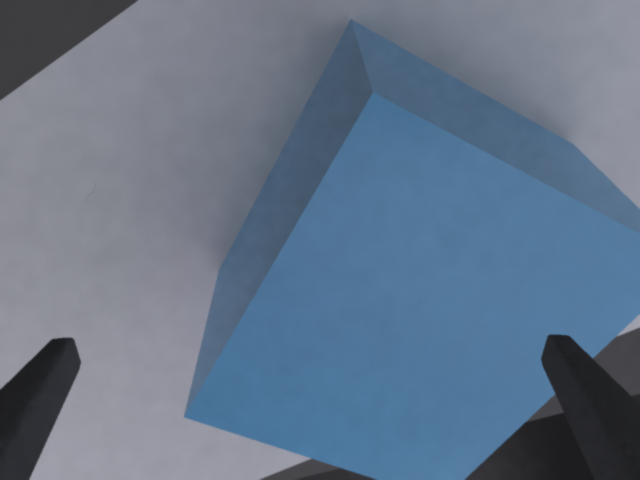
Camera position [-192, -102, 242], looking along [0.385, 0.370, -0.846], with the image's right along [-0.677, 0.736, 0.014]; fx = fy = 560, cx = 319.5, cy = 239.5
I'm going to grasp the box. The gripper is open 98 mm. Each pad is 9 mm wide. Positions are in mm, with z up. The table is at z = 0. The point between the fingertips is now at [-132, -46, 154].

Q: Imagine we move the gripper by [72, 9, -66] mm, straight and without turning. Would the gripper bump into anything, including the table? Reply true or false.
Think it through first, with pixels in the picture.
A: Path of the gripper's tip: [312, 349] to [197, 344]
Height above the table: 154 mm to 89 mm
After 86 mm, a finger hits the box at [349, 351].
Answer: true

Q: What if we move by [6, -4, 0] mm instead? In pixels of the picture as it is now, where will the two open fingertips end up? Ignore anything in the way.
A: [44, 357] and [509, 354]

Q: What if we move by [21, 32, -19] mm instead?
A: [168, 402] and [524, 399]
